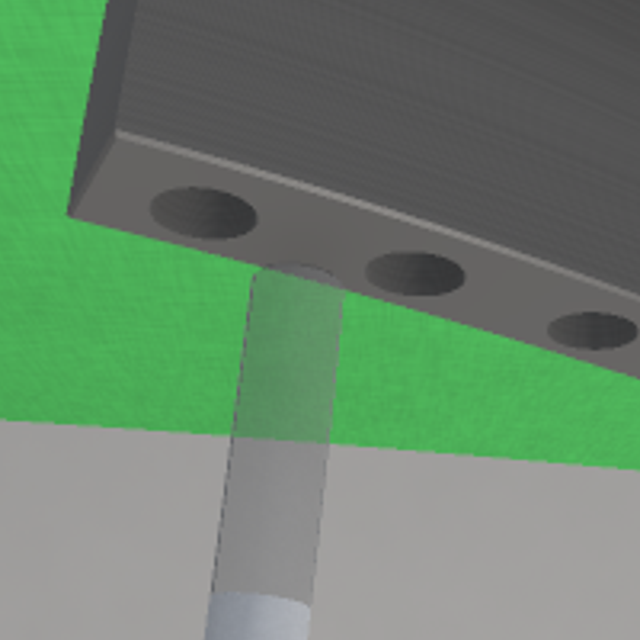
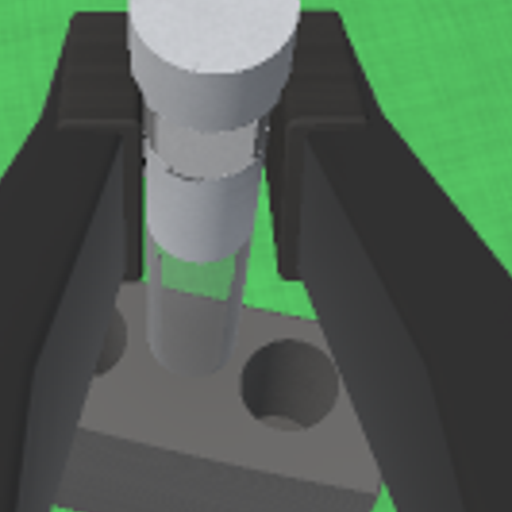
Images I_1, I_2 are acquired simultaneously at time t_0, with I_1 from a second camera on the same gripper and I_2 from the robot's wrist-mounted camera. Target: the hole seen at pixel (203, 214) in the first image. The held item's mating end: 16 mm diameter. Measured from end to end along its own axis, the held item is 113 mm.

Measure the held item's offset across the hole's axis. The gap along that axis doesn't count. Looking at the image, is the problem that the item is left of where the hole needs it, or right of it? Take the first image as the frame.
It's right of it.
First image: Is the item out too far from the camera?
Yes
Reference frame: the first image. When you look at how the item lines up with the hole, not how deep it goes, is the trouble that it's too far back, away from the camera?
Yes
